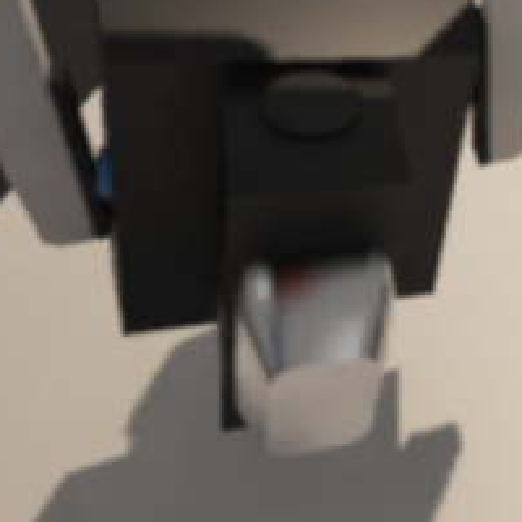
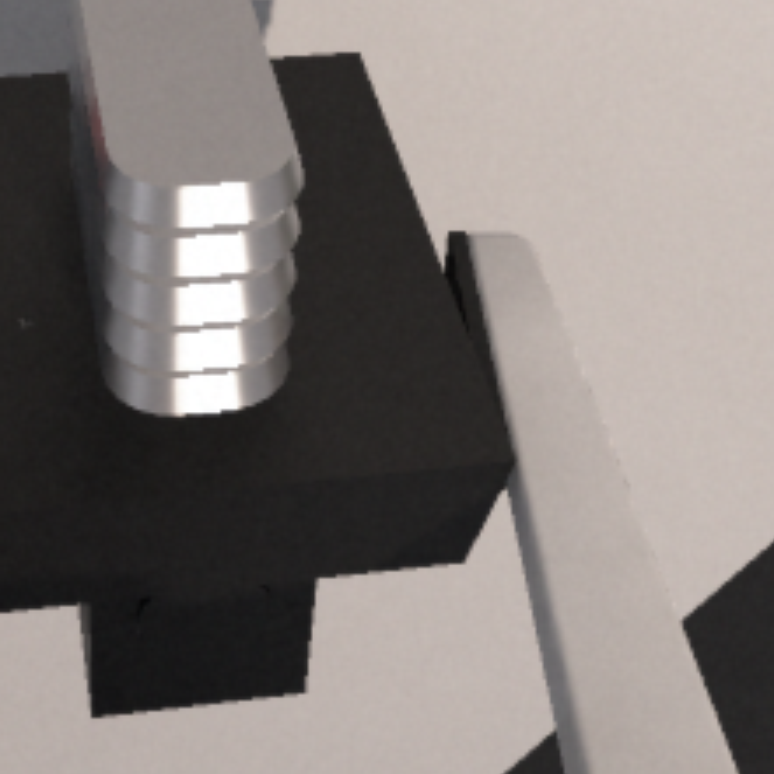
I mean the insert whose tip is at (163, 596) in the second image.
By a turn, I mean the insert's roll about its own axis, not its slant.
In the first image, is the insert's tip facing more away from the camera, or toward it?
Toward
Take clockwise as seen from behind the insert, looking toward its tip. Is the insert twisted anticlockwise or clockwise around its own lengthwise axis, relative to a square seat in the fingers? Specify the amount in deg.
Anticlockwise, 8 deg
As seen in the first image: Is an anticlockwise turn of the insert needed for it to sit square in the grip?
Yes
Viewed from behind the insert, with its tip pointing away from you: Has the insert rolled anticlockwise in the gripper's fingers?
Yes
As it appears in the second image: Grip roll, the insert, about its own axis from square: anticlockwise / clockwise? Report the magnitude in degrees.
Anticlockwise, 8 deg
